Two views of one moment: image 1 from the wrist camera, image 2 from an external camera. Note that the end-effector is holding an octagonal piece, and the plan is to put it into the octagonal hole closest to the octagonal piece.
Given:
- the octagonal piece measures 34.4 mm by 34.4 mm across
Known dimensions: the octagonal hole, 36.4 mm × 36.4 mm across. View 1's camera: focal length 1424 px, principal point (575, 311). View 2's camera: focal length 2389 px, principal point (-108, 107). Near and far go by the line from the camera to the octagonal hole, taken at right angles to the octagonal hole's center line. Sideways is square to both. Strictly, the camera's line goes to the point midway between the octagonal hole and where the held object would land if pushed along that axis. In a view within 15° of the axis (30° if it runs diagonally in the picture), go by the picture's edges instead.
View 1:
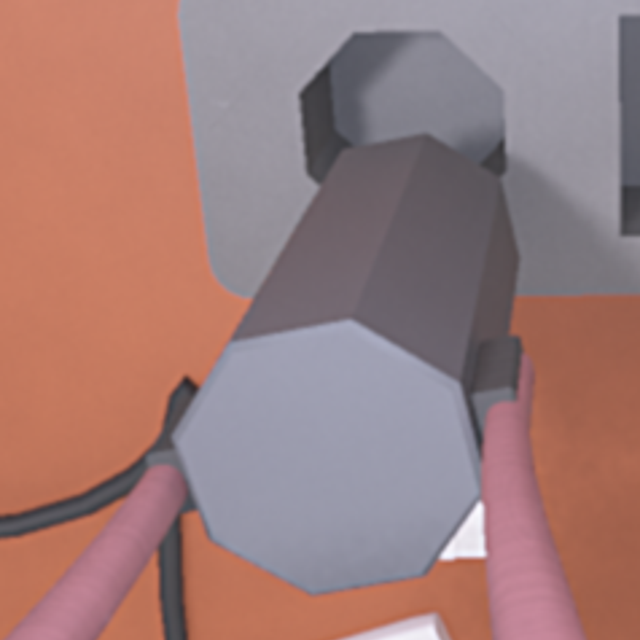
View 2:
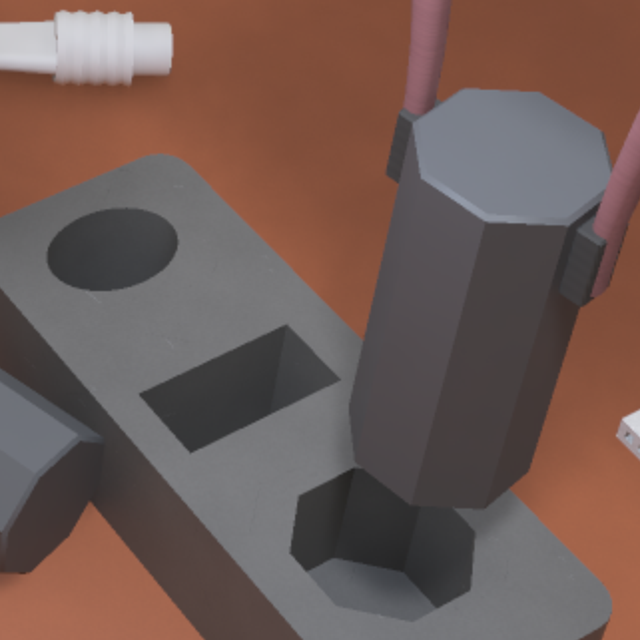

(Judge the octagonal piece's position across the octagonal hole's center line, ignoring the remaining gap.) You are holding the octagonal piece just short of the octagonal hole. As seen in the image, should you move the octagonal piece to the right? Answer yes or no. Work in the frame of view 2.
No

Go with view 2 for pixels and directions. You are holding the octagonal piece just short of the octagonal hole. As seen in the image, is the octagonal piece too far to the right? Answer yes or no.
Yes

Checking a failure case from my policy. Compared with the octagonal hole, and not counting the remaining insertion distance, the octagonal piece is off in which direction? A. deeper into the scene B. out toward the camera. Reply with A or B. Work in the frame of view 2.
A

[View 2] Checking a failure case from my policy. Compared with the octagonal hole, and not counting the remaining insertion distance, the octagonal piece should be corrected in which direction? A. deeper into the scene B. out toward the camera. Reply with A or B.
B

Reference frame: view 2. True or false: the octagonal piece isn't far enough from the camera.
False
